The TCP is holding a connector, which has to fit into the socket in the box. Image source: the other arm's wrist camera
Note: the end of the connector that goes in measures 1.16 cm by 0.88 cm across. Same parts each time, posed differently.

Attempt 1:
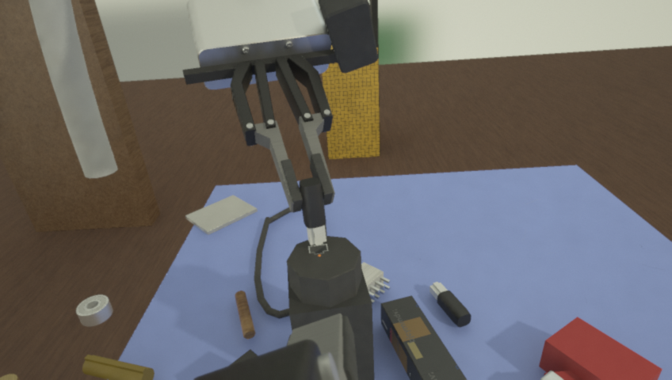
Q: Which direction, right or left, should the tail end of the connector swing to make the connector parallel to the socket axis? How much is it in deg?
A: Right, 1°

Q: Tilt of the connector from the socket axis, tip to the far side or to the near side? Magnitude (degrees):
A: Near side, 3°

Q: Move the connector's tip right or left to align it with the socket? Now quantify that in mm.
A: 0.0 mm

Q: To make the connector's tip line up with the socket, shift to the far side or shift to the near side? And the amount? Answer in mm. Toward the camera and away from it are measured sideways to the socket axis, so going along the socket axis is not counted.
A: Near side, 1.8 mm

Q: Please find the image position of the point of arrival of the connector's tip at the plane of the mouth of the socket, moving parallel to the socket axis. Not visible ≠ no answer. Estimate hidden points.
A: (318, 247)

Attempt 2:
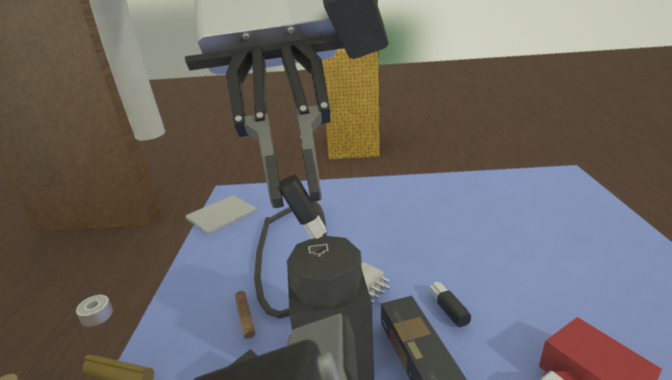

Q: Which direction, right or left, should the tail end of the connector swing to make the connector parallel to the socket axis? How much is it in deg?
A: Right, 22°

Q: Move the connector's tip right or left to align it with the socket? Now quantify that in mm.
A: Left, 1.4 mm

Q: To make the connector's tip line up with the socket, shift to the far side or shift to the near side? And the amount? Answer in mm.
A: Near side, 4.0 mm

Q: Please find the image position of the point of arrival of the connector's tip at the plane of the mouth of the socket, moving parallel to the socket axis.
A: (319, 245)

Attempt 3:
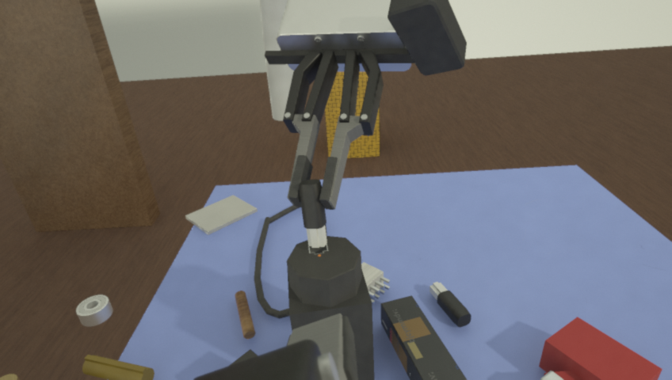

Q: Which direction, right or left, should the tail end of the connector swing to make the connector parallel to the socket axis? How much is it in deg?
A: Right, 1°

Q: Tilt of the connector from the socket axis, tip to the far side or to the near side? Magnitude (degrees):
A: Near side, 11°

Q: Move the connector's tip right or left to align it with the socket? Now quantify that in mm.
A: Left, 0.1 mm

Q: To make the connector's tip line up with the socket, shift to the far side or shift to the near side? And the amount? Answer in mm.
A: 0.0 mm

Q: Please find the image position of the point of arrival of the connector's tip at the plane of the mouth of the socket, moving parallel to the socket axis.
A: (318, 248)

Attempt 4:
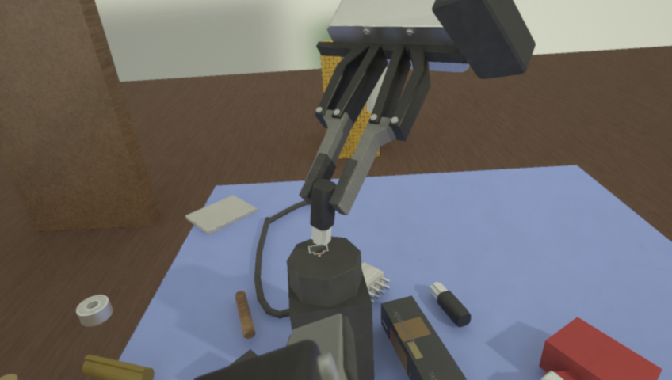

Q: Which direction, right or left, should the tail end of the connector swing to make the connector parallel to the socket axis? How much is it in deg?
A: Left, 7°

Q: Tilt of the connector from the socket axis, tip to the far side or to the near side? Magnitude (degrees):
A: Far side, 8°

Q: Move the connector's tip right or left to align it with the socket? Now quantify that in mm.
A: Left, 2.5 mm

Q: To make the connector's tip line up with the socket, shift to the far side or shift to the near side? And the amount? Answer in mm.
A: Far side, 3.0 mm

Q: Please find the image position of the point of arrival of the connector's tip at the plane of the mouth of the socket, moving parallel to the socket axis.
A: (322, 250)

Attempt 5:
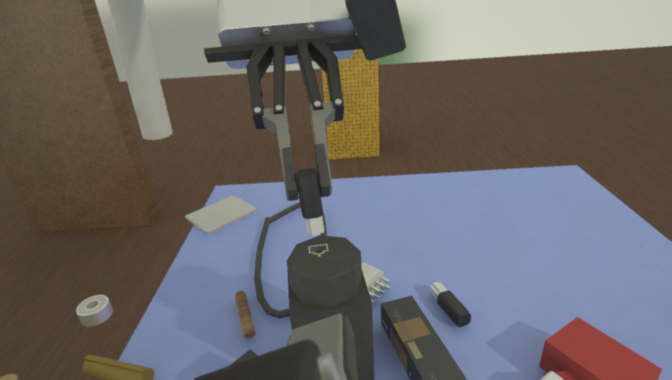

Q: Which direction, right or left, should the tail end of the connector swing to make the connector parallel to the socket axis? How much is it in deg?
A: Right, 3°

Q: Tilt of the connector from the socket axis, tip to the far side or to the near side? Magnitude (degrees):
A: 0°

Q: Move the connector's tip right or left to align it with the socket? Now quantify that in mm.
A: Right, 0.4 mm

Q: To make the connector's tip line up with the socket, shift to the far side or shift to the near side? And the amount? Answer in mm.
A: Near side, 4.2 mm

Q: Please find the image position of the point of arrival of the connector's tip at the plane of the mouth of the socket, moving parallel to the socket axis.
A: (317, 245)
